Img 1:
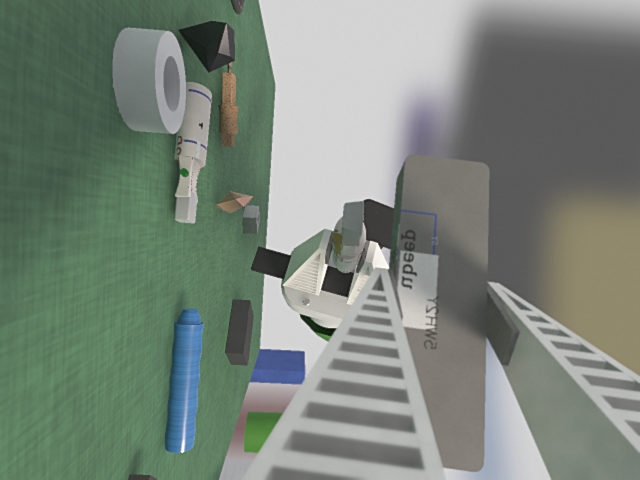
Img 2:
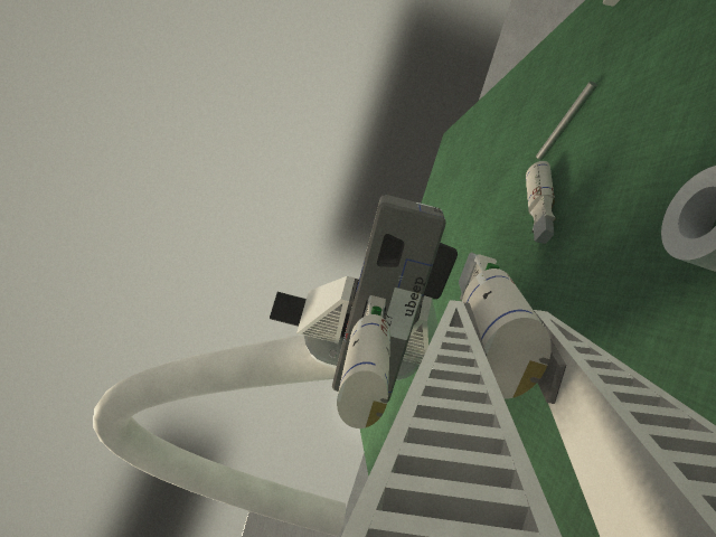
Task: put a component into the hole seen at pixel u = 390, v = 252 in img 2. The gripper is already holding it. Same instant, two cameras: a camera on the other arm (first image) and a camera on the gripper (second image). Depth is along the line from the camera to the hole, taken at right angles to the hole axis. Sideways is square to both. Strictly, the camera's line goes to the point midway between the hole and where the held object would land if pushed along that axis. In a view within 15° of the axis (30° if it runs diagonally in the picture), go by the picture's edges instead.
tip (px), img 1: (353, 216)
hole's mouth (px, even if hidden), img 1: (442, 229)
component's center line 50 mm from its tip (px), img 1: (347, 245)
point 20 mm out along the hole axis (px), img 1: (427, 244)
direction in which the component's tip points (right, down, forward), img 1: [-0.03, -0.23, -0.97]
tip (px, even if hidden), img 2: (473, 270)
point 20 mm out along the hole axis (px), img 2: (389, 269)
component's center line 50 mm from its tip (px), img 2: (499, 325)
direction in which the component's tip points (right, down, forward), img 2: [0.10, -0.29, 0.95]
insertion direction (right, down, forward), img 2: [0.09, -0.35, 0.93]
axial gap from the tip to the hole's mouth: 9.8 mm
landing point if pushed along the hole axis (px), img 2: (469, 261)
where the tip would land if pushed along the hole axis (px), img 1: (355, 206)
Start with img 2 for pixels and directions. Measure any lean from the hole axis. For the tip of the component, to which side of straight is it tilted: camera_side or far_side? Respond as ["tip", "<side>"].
["tip", "far_side"]
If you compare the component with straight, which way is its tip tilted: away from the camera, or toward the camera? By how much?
Away from the camera, 3 degrees
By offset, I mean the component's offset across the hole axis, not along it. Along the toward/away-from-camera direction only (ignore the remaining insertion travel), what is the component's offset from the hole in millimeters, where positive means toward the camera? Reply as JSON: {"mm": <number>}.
{"mm": -9.8}
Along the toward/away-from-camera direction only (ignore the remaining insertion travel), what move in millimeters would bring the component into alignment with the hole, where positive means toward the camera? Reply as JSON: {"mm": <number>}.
{"mm": 9.8}
